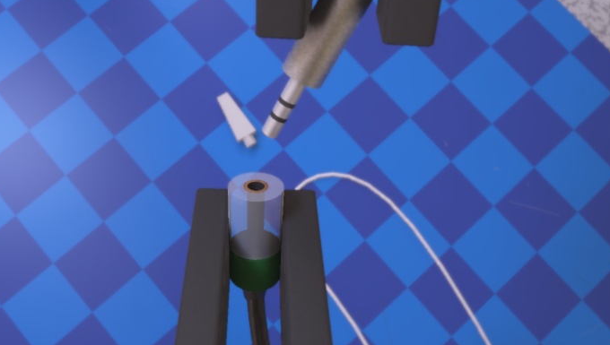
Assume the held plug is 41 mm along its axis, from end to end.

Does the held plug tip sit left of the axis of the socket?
No
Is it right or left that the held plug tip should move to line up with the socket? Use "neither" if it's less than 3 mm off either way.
neither
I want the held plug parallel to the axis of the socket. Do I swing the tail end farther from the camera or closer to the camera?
Farther
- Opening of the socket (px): (256, 186)
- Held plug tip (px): (268, 134)
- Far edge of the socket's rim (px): (256, 181)
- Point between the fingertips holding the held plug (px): (343, 25)
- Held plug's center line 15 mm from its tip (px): (304, 71)
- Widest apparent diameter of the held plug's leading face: 12 px
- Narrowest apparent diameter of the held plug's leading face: 5 px
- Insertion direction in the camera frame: [-0.01, 0.88, 0.48]
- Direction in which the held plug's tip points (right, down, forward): [-0.44, 0.77, 0.47]
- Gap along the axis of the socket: 12 mm
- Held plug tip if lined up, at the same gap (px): (256, 133)
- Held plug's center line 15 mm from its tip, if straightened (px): (270, 62)
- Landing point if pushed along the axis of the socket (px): (267, 187)
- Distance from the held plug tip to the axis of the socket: 2 mm
